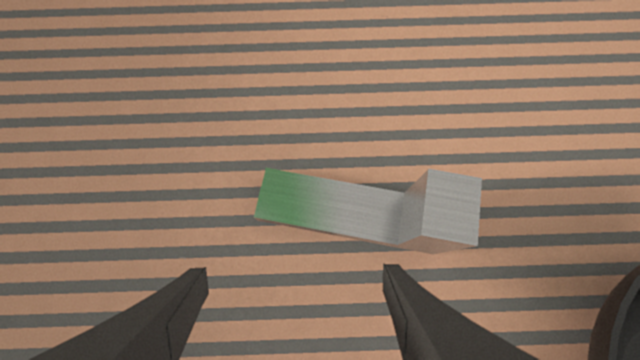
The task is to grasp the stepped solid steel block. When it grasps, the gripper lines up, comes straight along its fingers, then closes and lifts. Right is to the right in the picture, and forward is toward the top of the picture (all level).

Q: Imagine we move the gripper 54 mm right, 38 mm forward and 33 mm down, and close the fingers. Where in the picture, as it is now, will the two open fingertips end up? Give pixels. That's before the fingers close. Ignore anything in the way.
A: (343, 201) and (475, 198)

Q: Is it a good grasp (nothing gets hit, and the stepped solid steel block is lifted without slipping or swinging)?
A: Yes.

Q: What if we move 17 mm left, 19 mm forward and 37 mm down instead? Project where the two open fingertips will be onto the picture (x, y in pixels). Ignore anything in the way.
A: (201, 238) and (333, 236)

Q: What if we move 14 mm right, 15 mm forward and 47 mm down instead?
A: (266, 249) and (392, 247)

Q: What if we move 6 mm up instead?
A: (202, 280) and (385, 276)

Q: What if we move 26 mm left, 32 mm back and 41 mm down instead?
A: (176, 350) and (316, 347)

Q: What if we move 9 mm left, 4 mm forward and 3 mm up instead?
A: (183, 269) and (360, 266)

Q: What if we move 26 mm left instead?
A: (139, 280) and (313, 276)

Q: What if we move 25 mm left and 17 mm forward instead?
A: (148, 235) and (317, 231)

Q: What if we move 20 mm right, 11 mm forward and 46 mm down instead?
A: (277, 257) and (405, 255)
